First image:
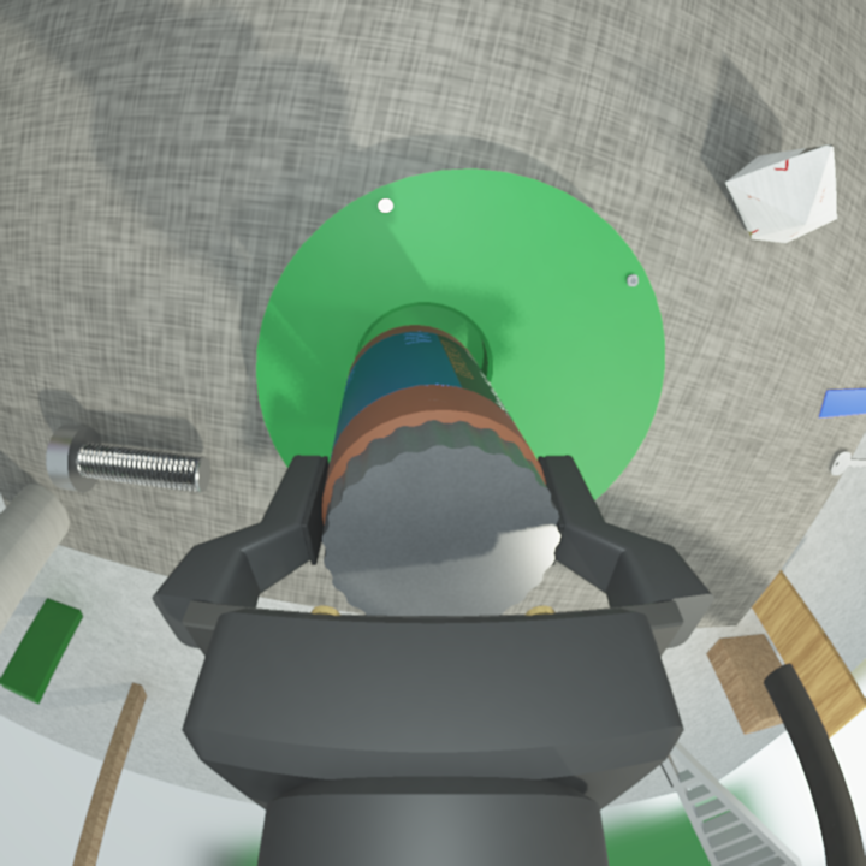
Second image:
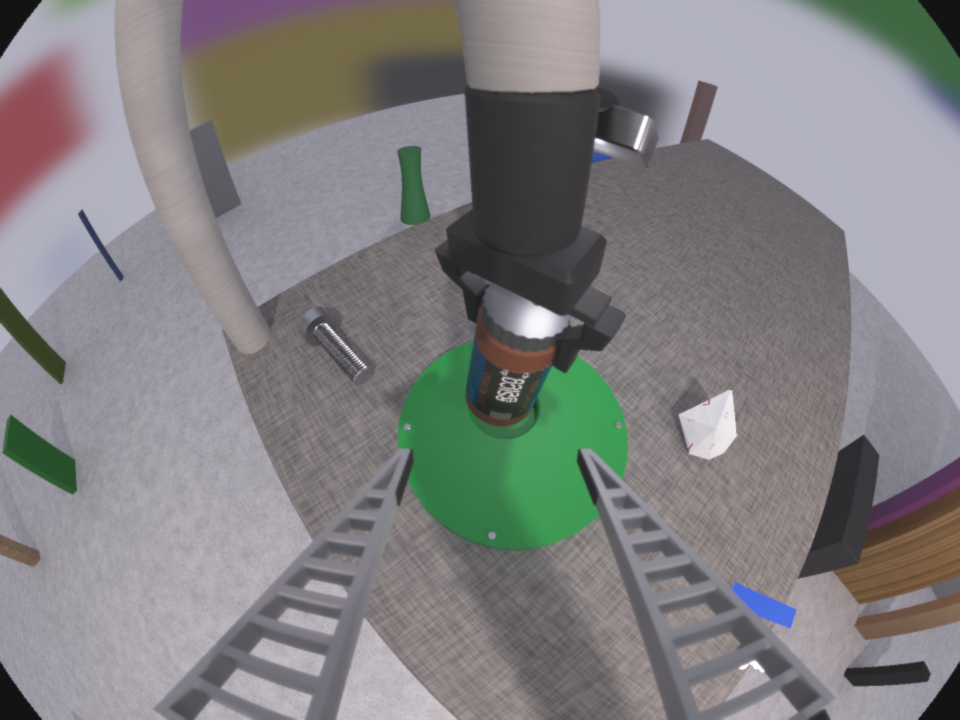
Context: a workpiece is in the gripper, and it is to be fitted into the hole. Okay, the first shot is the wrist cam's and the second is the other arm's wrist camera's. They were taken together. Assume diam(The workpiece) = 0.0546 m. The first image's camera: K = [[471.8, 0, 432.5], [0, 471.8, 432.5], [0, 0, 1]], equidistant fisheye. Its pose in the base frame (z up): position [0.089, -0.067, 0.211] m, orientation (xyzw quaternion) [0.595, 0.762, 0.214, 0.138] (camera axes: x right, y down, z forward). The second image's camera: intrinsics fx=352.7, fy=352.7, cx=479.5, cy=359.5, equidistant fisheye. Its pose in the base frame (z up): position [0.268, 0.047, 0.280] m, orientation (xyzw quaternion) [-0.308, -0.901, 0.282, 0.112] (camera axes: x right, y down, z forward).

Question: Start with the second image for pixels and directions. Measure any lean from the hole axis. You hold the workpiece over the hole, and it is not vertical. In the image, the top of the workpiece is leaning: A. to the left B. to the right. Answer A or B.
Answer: B
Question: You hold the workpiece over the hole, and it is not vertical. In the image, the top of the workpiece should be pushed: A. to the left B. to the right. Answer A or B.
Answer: A
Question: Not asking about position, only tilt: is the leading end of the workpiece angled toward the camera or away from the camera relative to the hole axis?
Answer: toward
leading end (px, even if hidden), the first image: (413, 389)
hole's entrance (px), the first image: (423, 370)
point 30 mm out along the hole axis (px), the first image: (425, 399)
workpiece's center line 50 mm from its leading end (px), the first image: (423, 443)
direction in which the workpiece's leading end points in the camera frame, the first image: [-0.10, -0.42, 0.90]
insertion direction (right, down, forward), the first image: [-0.04, -0.49, 0.87]
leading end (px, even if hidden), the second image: (499, 396)
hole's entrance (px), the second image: (504, 405)
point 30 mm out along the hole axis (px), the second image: (507, 386)
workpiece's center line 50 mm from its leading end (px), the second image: (510, 359)
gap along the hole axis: 13.6 mm
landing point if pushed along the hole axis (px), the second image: (497, 404)
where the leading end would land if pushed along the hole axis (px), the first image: (413, 376)
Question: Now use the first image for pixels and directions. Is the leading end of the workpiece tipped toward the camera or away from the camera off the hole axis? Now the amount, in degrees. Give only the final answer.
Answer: away, 4 degrees
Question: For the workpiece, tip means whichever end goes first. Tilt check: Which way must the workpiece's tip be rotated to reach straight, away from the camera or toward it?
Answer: The tip must be rotated 4° toward the camera.
